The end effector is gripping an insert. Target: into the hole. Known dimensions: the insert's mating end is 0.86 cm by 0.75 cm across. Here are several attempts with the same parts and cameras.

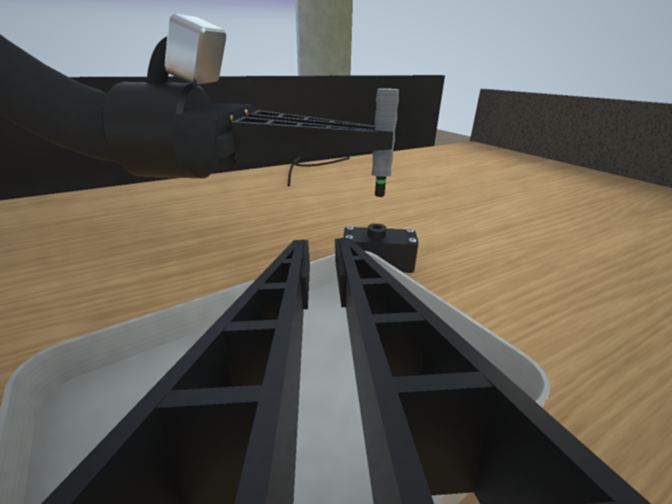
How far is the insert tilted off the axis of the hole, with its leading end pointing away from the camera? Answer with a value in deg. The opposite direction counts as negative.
0
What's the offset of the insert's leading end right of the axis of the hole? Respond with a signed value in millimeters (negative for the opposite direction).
0
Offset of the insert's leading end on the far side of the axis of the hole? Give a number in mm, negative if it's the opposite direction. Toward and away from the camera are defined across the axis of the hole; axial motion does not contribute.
0
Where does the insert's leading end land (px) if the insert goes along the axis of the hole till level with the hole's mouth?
x=377, y=227

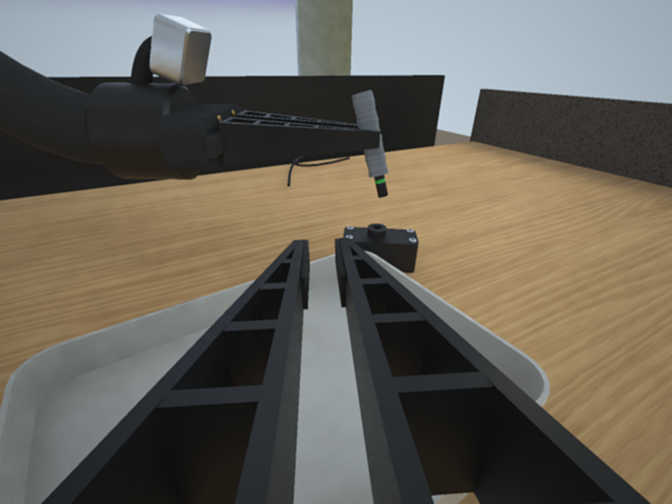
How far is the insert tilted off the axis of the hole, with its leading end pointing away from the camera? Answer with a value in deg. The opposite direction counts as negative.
-8
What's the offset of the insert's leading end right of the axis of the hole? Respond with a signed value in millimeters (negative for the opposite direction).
+3
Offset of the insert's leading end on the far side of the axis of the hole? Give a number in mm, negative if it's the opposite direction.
-2
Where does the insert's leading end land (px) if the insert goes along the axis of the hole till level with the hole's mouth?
x=380, y=228

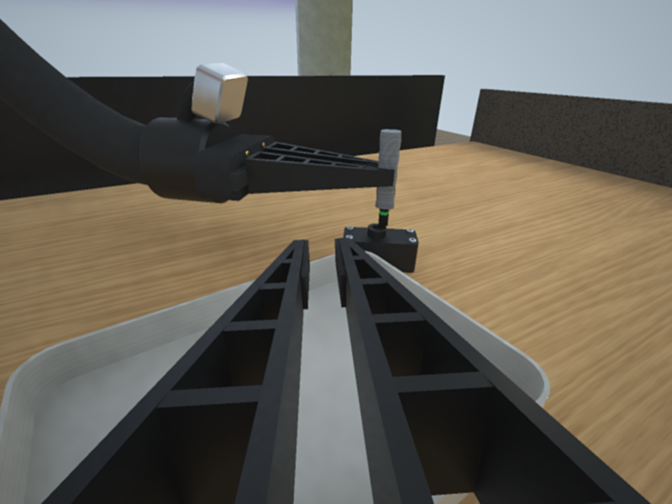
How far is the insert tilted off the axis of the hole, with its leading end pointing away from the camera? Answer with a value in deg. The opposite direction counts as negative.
+3
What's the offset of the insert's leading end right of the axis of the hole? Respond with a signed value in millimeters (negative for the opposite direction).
+5
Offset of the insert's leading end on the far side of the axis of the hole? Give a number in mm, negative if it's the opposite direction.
+3
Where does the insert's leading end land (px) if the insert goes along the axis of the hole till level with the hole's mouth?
x=382, y=226

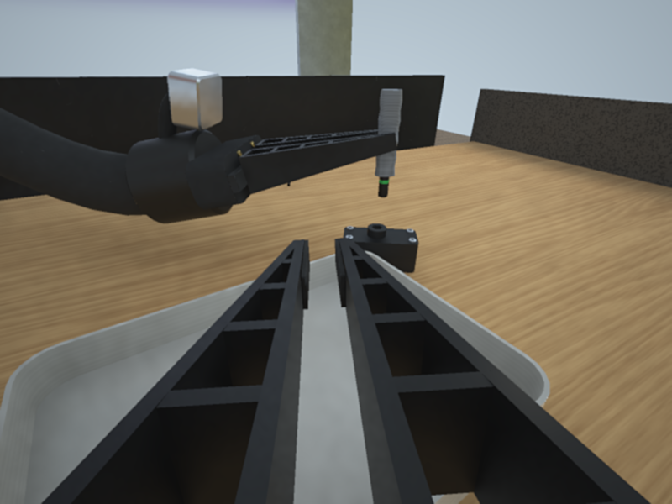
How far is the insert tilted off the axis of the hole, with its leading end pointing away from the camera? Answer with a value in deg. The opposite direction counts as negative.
0
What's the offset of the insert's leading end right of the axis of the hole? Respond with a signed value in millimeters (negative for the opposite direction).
+3
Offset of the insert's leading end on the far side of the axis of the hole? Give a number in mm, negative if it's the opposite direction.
0
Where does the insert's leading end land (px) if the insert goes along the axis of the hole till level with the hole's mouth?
x=380, y=227

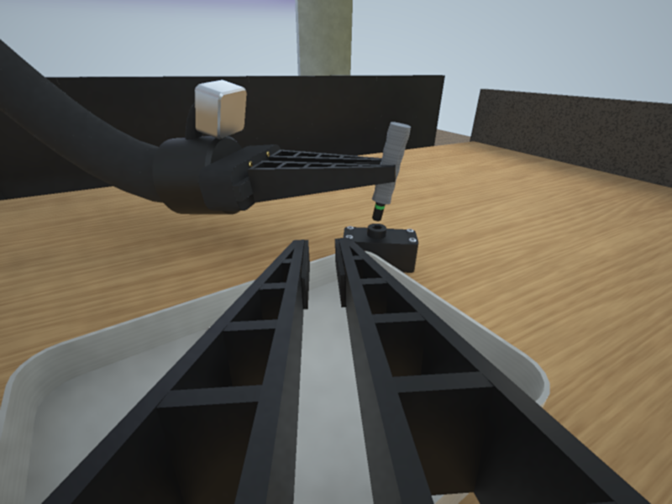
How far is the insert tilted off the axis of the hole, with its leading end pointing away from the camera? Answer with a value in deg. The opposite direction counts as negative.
+4
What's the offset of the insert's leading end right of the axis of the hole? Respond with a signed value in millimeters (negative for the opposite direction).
-1
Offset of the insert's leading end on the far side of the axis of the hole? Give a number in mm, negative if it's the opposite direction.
+1
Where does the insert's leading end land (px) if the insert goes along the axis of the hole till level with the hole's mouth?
x=375, y=226
